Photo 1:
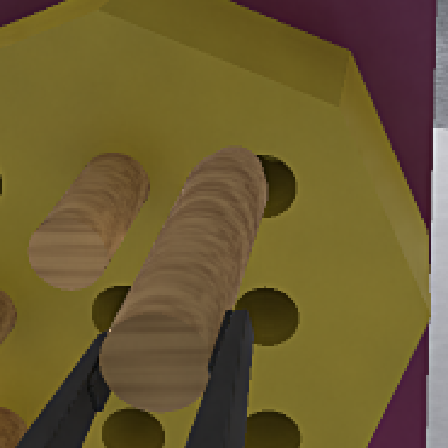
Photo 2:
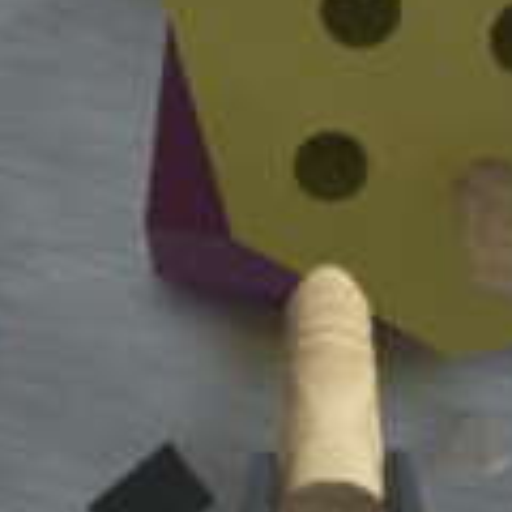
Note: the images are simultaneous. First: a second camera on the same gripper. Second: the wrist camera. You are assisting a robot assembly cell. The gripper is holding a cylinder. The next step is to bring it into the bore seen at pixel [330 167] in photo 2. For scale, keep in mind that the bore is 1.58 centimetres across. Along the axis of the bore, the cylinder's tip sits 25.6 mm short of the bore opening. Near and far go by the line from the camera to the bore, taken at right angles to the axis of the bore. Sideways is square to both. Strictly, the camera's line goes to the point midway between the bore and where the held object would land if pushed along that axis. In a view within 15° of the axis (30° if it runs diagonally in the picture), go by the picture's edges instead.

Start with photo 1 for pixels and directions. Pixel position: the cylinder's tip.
(235, 170)
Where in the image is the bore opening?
(262, 186)
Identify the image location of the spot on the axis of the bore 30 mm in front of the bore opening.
(241, 249)
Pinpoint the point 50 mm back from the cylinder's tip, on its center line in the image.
(181, 303)
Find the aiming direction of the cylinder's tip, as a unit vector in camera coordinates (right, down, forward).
[0.01, -0.27, 0.96]
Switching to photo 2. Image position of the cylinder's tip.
(327, 291)
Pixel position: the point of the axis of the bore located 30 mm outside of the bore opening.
(333, 231)
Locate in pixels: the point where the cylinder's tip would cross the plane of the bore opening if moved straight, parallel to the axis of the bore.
(325, 232)
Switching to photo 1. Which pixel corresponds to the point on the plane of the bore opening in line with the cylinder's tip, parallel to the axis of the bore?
(254, 125)
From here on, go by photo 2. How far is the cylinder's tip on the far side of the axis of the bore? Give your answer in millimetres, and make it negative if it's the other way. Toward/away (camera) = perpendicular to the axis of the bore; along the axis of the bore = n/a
15
